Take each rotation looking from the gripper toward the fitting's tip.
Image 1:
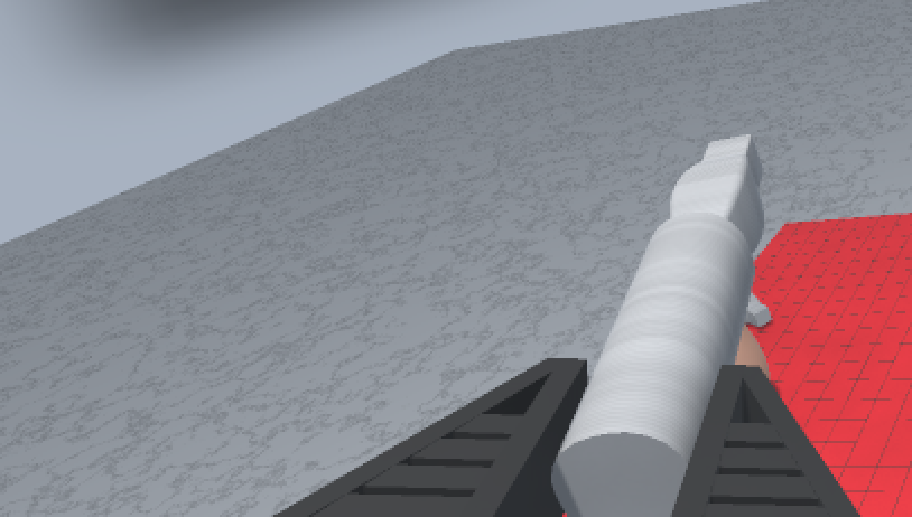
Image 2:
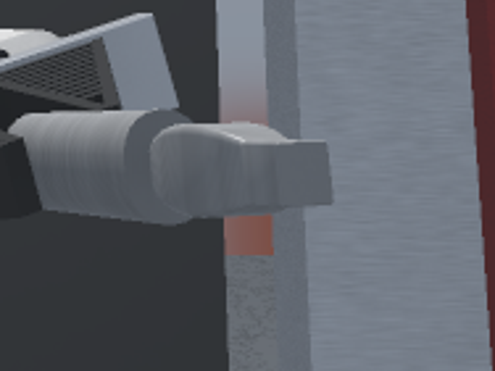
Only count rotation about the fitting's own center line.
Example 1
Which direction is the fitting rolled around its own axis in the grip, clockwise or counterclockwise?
counterclockwise
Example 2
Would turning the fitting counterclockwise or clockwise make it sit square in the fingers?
clockwise
